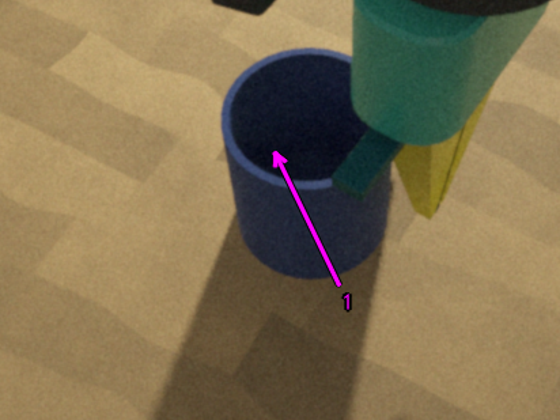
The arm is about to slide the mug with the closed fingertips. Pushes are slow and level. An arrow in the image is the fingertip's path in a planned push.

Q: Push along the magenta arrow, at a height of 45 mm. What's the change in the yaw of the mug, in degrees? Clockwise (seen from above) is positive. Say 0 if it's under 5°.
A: 31
